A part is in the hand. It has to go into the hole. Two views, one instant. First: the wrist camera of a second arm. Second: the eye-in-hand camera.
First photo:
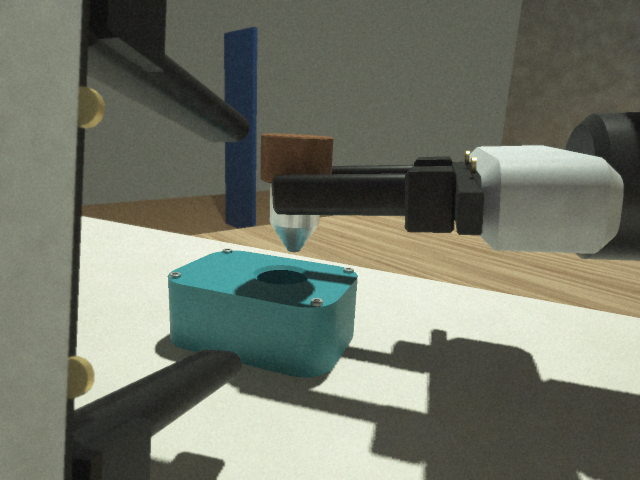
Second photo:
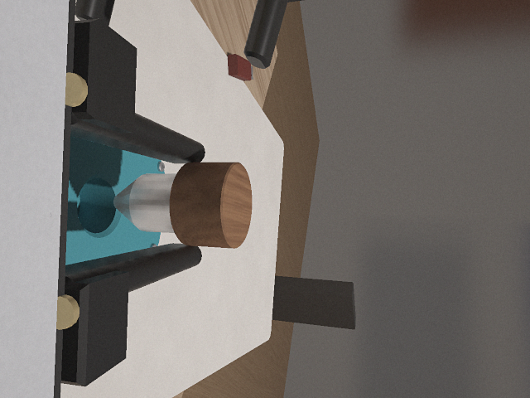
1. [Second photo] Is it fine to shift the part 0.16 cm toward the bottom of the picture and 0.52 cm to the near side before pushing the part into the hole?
Not yet. That move goes the wrong way. Shift the part 0.16 cm toward the bottom of the picture and 0.52 cm to the far side. Then push it straight in.
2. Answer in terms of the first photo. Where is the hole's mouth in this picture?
[281, 274]
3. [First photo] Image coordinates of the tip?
[293, 250]
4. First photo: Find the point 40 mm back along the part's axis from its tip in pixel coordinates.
[297, 146]
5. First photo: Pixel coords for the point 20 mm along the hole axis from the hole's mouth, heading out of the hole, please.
[283, 226]
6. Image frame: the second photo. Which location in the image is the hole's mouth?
[101, 205]
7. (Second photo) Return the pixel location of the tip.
[118, 201]
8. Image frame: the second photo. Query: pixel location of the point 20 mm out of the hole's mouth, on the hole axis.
[149, 207]
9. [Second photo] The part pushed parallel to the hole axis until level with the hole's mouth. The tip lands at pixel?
[91, 201]
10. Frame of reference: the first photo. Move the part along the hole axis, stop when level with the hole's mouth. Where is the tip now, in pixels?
[292, 277]
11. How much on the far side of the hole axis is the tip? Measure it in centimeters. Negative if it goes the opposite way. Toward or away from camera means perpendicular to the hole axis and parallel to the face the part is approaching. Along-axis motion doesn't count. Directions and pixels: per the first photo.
-0.32
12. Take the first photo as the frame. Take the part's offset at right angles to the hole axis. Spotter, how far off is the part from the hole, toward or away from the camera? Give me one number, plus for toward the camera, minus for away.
+3.2 mm
